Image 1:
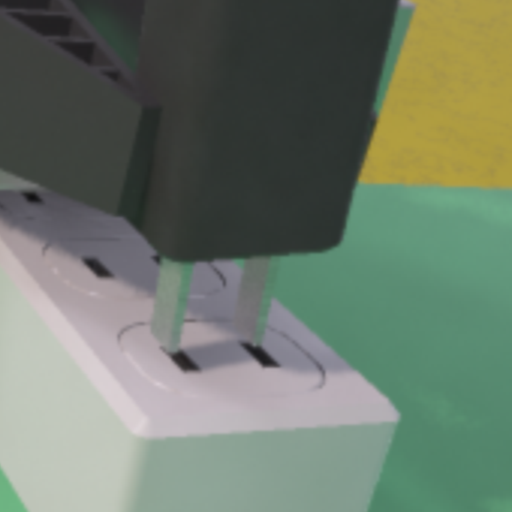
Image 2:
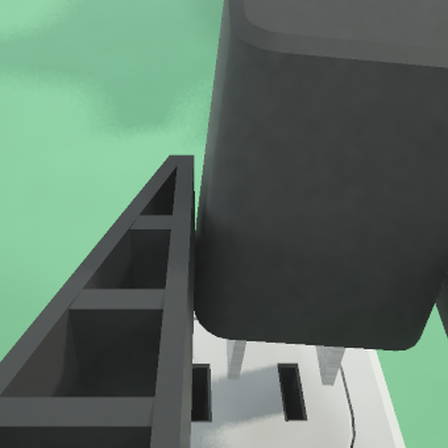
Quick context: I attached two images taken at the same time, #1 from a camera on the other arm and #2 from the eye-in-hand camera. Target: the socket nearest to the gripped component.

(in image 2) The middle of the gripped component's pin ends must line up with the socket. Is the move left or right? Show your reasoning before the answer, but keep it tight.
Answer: Leading end at (277, 361), socket at (246, 391)
Gap along the axis ≈ 3.9 mm
Pushed straight in, it lands at (275, 378)
Its miss has a component of 27.2 px right
Scale that way ≈ 7.31 px/mm
Offset = 27.2 / 7.31 = 3.7 mm
=> Left

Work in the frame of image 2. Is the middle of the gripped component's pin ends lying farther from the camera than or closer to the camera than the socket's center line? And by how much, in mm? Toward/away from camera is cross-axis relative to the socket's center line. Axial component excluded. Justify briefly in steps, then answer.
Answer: Image 2: leading end at (277, 361), socket at (246, 391)
Image 1: leading end at (205, 340), socket at (220, 356)
Let g be the gap along the axis, d the offset away from image 2's camera, and s the offset to the right in image 2
s ≈ 3.7 mm
In image 2 it looks 4.2 mm out along the axis: 0.52 g + 0.86 d - 0.03 s = 4.2
In image 1 it looks 1.8 mm out along the axis: 0.9 g - 0.41 d - 0.15 s = 1.8
Solving: g = 3.8 mm, d = 2.7 mm
=> 2.7 mm farther

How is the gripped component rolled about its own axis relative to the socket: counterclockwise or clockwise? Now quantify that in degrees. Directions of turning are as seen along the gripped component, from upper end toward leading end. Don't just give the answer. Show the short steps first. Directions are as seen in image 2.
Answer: Across its leading end, its midline runs from (226, 357) to (328, 364)
Matched to the socket, that would run from (226, 359) to (328, 362)
So it's rolled about 2° clockwise
=> 2° clockwise
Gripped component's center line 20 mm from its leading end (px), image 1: (229, 208)
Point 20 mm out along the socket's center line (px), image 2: (257, 292)
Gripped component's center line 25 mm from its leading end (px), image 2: (310, 228)
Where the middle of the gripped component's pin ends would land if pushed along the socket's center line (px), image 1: (199, 363)

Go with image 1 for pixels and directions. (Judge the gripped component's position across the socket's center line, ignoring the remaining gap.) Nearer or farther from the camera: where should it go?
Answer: farther

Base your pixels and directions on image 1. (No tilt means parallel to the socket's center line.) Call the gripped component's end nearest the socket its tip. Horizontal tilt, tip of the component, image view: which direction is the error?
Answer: Right

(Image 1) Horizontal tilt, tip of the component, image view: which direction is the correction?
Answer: Left
